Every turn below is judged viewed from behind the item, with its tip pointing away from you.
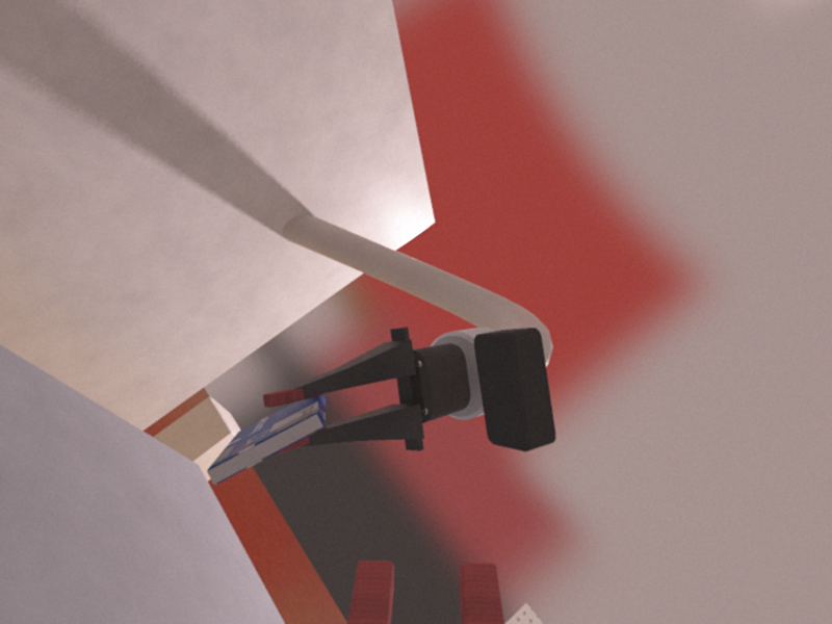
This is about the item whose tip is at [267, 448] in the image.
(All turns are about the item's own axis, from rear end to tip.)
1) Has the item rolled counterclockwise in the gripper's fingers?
no
